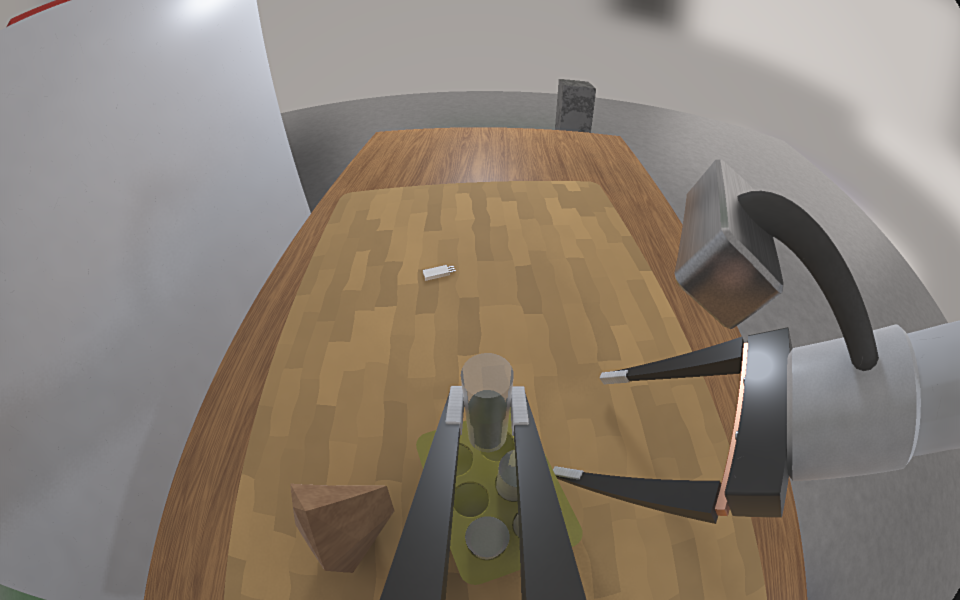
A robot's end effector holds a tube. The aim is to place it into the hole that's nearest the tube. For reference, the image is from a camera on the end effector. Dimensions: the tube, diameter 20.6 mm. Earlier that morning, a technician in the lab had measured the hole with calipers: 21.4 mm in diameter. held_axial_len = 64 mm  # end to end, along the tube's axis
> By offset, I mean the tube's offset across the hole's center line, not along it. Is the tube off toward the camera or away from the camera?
toward the camera

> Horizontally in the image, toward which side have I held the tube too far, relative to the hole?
The left.

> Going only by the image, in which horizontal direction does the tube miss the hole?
Leftward

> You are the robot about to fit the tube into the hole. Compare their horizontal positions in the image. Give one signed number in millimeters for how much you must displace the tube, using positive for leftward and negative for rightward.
-6 mm
